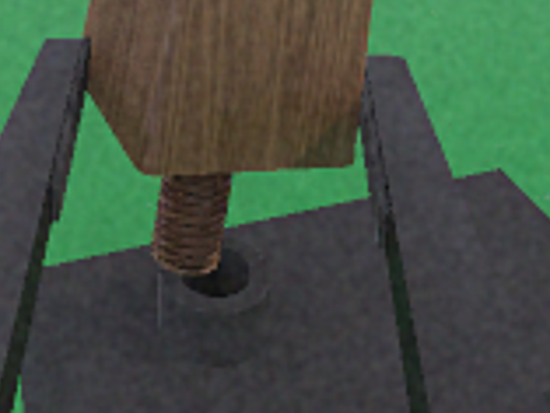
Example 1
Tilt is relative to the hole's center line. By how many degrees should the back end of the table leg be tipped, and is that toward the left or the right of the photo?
7°, toward the left.
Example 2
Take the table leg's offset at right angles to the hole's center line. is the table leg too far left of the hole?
yes
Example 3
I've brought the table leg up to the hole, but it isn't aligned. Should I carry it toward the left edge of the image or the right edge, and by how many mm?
The right edge, 4.3 mm
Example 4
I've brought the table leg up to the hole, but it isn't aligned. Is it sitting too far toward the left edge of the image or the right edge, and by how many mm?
The left edge, 4.3 mm
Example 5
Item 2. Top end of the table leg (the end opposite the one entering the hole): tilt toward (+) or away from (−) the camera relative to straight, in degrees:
-9°
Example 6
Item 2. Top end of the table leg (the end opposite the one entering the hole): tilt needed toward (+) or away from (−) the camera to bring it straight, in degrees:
9°
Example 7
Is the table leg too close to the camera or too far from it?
Too close
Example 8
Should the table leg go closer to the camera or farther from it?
Farther
